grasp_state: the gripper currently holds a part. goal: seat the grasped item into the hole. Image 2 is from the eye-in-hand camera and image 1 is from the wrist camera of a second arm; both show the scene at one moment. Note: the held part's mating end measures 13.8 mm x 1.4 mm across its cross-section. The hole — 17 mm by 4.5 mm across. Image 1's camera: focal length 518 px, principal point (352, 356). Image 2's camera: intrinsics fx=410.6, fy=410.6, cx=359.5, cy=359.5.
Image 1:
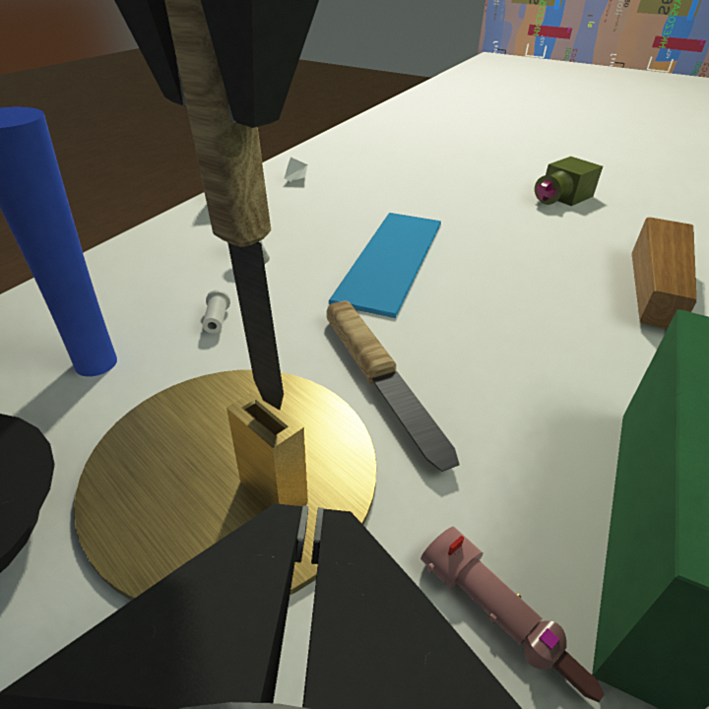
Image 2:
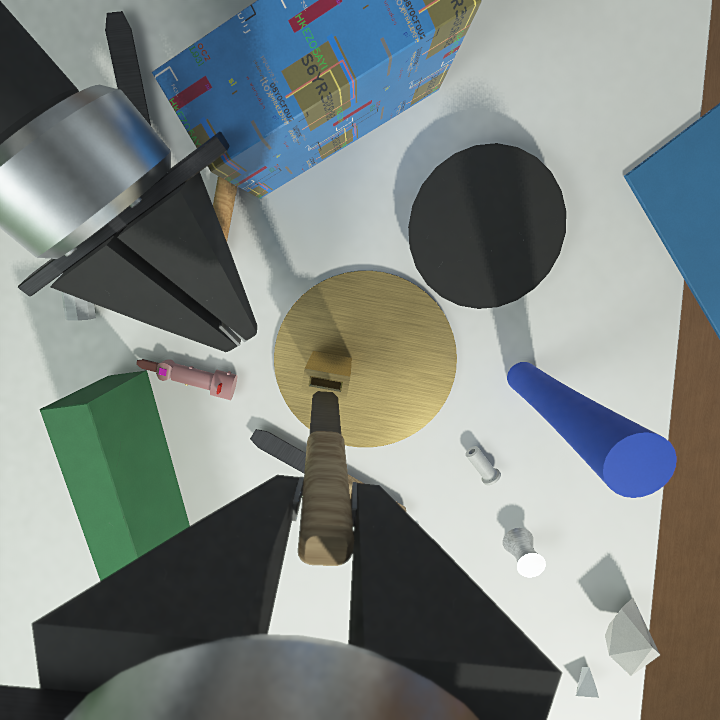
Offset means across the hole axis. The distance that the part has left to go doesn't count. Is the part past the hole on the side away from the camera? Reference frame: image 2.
Yes
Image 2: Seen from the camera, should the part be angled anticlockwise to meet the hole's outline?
No
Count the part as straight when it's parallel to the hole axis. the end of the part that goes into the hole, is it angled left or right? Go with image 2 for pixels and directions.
left
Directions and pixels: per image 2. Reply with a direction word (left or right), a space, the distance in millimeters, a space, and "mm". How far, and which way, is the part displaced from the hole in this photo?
right 0.9 mm
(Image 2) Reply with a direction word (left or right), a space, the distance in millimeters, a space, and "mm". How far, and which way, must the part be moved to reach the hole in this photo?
left 0.9 mm
